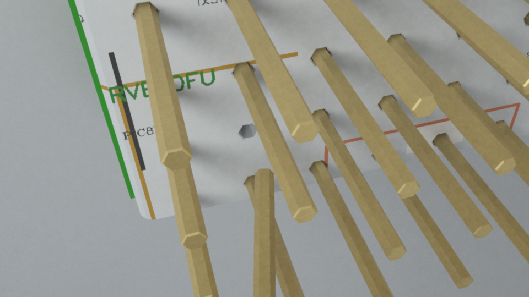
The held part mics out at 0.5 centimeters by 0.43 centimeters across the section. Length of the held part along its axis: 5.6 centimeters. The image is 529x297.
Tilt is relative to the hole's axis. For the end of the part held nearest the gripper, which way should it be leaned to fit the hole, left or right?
right
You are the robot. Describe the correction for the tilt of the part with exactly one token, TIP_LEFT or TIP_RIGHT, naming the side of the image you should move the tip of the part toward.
TIP_LEFT
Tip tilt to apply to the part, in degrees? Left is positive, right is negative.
+18°
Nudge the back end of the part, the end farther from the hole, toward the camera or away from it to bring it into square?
Toward the camera
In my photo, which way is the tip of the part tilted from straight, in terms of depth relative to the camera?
Toward the camera
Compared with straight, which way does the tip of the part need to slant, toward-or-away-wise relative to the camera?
Away from the camera
